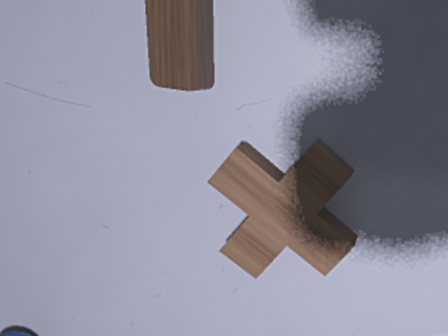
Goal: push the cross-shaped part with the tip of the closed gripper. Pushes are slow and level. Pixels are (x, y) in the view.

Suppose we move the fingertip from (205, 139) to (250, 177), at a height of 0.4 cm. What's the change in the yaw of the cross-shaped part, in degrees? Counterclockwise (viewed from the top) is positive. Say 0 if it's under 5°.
0
